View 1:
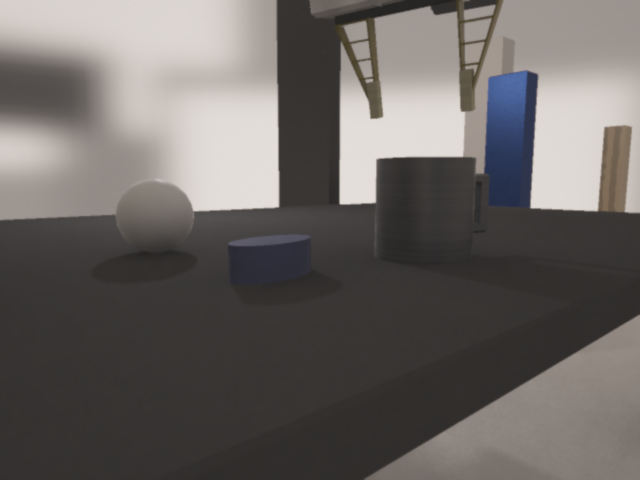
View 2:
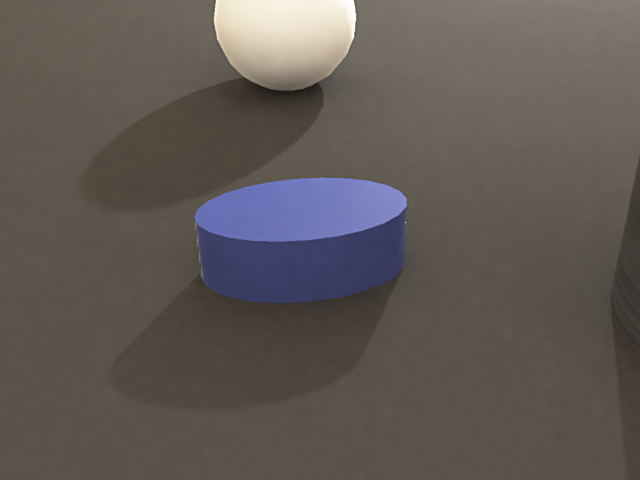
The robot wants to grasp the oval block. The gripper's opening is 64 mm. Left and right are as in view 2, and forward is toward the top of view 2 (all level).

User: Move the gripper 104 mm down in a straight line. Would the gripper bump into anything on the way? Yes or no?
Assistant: Yes
